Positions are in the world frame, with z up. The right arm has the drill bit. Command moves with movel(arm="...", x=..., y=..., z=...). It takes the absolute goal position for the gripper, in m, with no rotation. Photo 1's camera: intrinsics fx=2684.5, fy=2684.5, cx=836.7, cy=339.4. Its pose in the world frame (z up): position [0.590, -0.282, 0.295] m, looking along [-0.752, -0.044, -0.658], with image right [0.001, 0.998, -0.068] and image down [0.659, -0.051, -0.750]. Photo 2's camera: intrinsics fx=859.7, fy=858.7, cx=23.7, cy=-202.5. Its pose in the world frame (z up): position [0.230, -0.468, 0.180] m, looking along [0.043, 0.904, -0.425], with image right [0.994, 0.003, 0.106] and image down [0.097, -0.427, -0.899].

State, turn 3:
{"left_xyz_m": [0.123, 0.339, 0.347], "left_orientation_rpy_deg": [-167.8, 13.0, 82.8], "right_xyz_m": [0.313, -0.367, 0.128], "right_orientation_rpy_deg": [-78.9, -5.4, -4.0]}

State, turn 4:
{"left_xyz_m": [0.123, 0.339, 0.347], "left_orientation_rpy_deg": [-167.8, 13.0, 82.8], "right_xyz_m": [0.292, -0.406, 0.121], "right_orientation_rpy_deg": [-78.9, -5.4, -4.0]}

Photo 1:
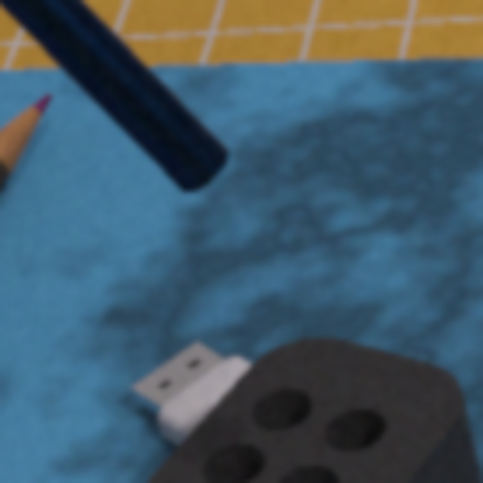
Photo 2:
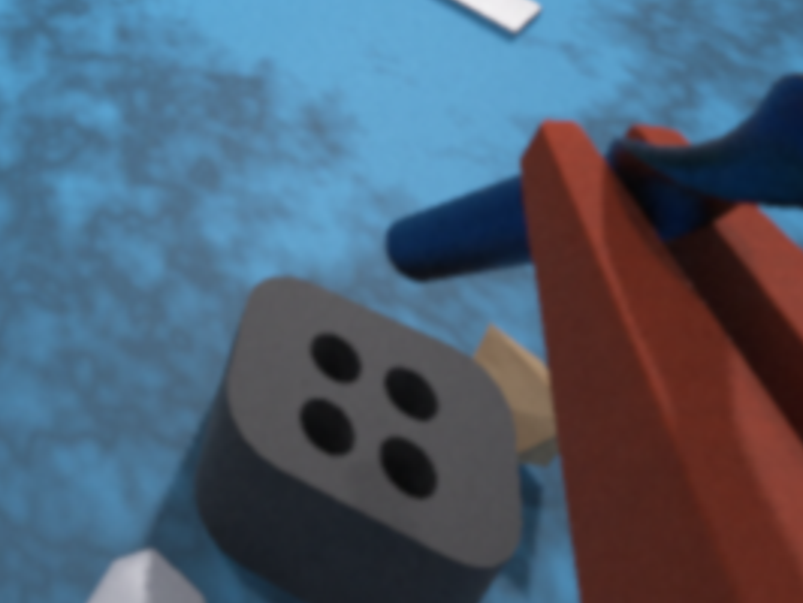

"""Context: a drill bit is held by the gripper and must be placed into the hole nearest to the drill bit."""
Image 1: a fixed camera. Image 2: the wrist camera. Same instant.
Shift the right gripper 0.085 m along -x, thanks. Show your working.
Now at [0.292, -0.406, 0.121]
Move by [-0.085, 0.000, 0.000]
x: 0.292 - 0.085 = 0.207
y: -0.406 + 0.000 = -0.406
z: 0.121 + 0.000 = 0.121
Answer: movel(arm="right", x=0.207, y=-0.406, z=0.121)

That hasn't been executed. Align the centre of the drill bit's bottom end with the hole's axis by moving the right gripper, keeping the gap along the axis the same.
movel(arm="right", x=0.291, y=-0.405, z=0.121)
